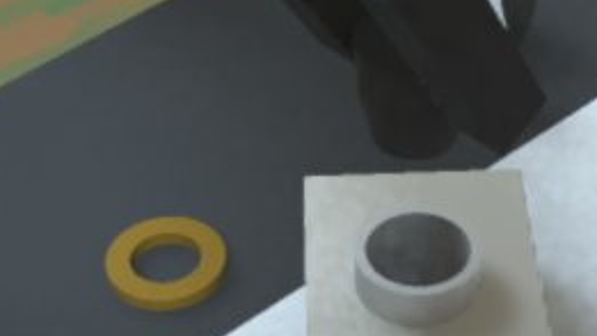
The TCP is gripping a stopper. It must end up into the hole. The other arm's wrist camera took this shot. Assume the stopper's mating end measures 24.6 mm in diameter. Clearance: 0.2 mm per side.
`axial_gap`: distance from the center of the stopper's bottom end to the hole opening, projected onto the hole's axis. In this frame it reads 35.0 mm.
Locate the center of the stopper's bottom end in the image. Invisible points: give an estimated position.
(414, 130)

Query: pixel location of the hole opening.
(418, 248)

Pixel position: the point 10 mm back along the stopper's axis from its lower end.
(415, 92)

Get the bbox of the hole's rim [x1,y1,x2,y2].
[365, 212, 471, 286]

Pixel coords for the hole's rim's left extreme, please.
(365, 247)

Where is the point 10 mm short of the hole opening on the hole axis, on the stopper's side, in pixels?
(418, 217)

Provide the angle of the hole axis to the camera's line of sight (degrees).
46 degrees

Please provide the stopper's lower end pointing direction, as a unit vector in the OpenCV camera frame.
[-0.02, 0.64, 0.77]

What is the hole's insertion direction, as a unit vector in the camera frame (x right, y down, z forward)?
[-0.01, 0.65, 0.76]

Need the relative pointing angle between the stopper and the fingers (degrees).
32 degrees

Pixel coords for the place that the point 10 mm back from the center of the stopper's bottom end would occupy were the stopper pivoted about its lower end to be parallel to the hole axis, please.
(414, 92)

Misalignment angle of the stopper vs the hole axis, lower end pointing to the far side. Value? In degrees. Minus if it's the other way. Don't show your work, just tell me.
1

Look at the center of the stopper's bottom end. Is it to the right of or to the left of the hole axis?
Left

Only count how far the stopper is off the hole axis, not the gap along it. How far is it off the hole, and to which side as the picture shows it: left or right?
1 mm to the left
